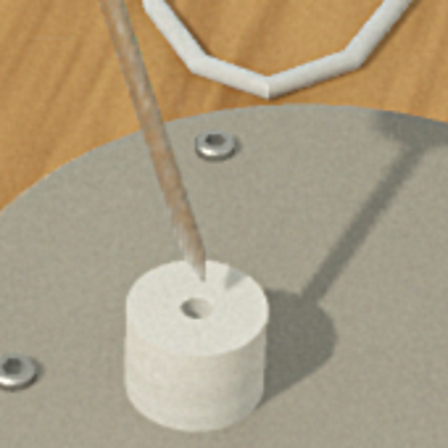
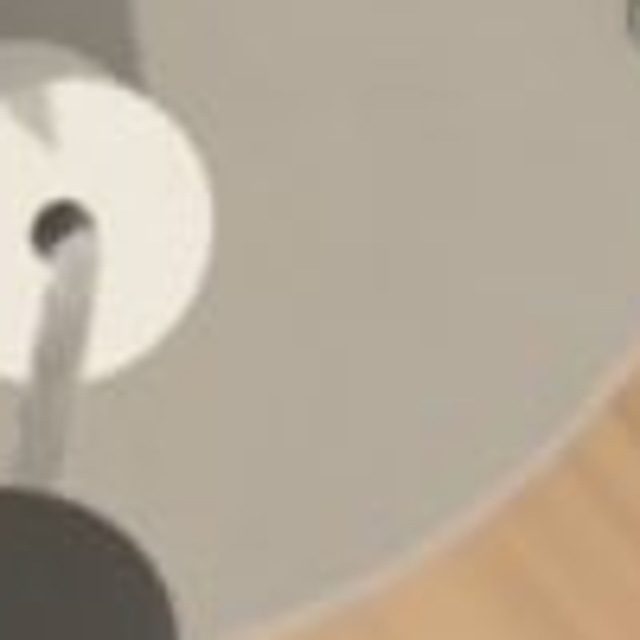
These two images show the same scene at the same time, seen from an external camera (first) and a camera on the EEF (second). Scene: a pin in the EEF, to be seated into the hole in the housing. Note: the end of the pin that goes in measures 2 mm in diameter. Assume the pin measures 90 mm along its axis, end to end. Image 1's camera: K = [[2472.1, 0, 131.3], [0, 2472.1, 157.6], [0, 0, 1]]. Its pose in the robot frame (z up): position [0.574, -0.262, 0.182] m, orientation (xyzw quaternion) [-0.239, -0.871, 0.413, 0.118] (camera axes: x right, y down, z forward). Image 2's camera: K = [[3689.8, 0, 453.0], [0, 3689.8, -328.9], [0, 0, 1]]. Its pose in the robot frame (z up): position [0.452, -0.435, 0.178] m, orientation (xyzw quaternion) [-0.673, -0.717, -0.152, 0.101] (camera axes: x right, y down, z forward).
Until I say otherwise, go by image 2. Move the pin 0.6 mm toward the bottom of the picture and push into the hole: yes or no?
No. Tilt the pin's rear end 18° right and 8° toward the top of the picture, pivoting on its tip. Then make that move, and push it straight in.
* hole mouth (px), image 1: [196, 307]
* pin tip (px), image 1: [203, 281]
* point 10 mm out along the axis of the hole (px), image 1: [199, 220]
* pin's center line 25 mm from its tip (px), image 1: [122, 33]
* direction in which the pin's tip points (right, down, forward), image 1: [0.28, 0.84, 0.45]
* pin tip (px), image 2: [81, 233]
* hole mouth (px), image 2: [63, 232]
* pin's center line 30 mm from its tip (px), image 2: [18, 578]
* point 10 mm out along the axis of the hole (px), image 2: [129, 291]
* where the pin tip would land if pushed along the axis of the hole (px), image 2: [64, 218]
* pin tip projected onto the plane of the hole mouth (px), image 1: [202, 304]
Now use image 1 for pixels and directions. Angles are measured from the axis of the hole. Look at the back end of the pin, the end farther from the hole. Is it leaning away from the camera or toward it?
Away
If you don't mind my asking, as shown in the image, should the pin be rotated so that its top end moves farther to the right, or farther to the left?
Its top end should move 17° farther to the right.
